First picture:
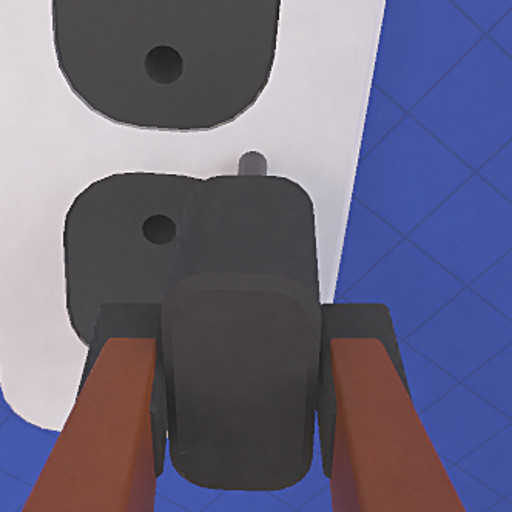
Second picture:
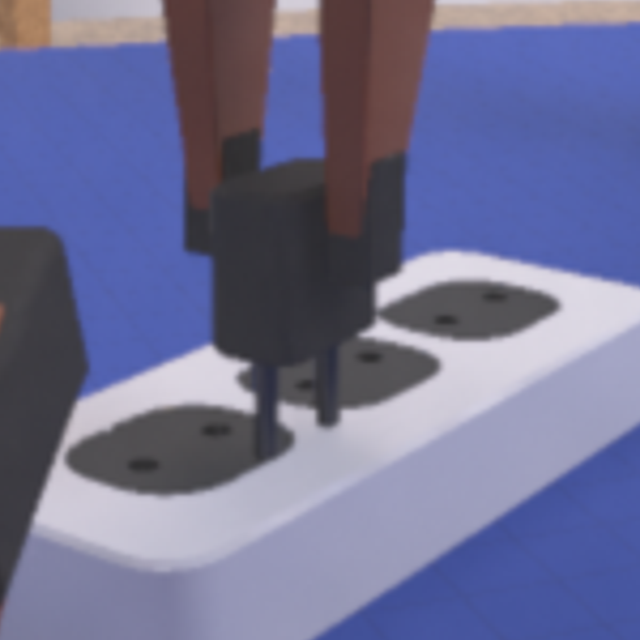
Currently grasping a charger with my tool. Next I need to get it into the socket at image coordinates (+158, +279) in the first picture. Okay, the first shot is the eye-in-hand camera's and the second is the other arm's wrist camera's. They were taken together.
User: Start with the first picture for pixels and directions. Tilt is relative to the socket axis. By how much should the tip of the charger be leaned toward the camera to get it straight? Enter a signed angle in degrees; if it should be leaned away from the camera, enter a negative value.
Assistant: 2°

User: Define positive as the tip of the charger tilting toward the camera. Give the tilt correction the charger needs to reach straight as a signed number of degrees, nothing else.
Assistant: 2

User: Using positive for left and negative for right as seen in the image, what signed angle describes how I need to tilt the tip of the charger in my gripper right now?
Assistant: 2°

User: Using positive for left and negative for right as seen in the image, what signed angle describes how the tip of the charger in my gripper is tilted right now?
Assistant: -2°

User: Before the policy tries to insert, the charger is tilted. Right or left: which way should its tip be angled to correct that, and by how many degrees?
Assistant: Left, 2 degrees

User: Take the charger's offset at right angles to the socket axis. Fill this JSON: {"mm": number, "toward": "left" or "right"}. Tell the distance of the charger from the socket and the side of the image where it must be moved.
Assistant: {"mm": 14.6, "toward": "left"}

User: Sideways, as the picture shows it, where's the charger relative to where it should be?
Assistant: Too far right

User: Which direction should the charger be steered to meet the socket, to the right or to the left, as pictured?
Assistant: It should be steered to the left.

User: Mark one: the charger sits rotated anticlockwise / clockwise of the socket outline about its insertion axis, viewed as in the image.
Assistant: anticlockwise

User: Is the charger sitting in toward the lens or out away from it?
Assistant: in
